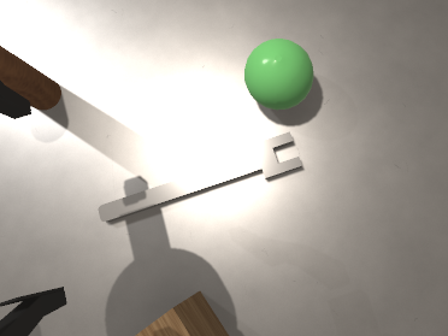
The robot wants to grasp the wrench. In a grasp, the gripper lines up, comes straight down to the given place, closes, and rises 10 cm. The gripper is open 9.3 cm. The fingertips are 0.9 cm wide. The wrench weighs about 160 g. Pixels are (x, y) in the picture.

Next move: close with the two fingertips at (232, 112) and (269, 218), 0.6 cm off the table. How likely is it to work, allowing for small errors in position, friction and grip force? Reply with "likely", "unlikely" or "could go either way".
likely
